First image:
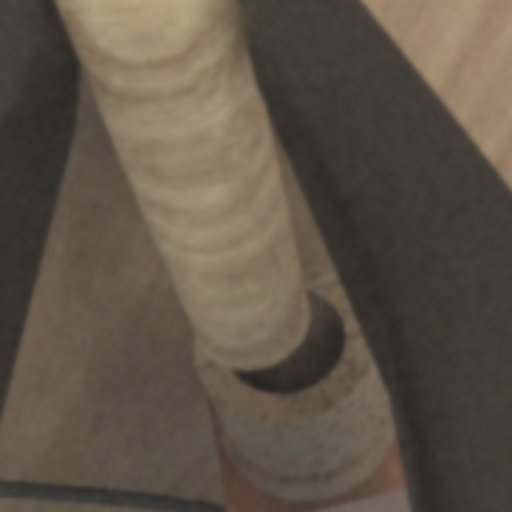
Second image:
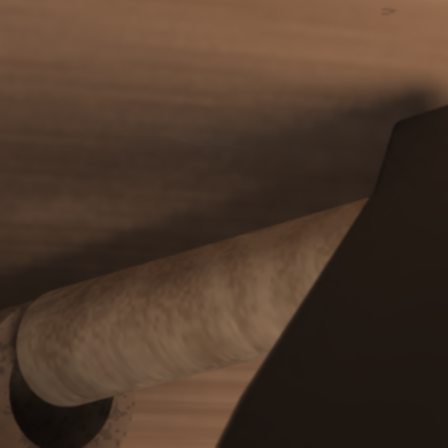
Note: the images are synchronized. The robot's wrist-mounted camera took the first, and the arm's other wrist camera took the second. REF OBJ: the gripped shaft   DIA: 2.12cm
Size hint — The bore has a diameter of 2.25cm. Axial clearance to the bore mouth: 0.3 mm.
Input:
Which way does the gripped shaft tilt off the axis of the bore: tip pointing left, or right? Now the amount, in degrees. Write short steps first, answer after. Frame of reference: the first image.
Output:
Tip at (253, 324)
50 mm back along its center line: (201, 161)
If it were straight, that would be at (196, 161)
The difference has a component of 4.6 px right
At about 6.98 px/mm, that's 4.6 / 6.98 = 0.7 mm
Its rear end leans asin(0.7 / 50) = 1° that way, so its tip points left
Answer: Left, 1°

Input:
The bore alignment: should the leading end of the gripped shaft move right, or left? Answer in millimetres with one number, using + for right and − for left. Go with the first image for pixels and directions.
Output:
+4.5

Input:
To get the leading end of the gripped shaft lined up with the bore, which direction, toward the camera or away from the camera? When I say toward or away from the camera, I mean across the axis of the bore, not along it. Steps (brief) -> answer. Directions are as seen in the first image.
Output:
The first image: tip at (253, 324), bore at (284, 340)
The second image: tip at (60, 348), bore at (66, 386)
Let g be the gap along the axis, d the offset away from the first image's camera, and s the offset to the right in the first image
s ≈ -4.5 mm
In the first image it looks 4.6 mm out along the axis: 0.47 g + 0.88 d + 0.03 s = 4.6
In the second image it looks 0.1 mm out along the axis: 0.71 g + 0.45 d + 0.54 s = 0.1
Solving: g = 0.2 mm, d = 5.3 mm
Answer: Toward

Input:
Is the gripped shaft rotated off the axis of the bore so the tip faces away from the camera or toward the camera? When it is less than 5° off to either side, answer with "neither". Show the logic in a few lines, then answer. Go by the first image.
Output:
If it were straight, the gripped shaft would be seen about 30° from end-on
It's seen about 29° from end-on
Its rear end leans 30 - 29 = 1° toward the camera, so its tip points away from the camera
Answer: neither
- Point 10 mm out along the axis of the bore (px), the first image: (277, 314)
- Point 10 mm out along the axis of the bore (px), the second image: (112, 373)
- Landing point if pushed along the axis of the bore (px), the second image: (59, 349)
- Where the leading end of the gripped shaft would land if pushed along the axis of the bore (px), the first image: (253, 324)
